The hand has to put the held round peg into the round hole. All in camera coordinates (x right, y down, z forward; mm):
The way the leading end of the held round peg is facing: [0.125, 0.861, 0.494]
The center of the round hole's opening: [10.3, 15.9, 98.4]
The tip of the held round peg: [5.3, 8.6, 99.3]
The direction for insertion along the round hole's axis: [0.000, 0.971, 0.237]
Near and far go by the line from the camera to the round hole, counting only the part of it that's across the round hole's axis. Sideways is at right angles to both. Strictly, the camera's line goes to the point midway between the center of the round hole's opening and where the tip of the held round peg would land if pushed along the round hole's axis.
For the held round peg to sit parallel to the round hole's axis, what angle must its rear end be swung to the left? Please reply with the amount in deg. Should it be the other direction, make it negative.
-6
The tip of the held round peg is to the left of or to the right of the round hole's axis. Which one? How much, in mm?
Left, 5.1 mm
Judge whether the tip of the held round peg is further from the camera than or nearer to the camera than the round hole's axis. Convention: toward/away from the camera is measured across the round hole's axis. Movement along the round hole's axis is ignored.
Further
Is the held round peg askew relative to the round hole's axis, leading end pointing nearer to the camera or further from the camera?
Further
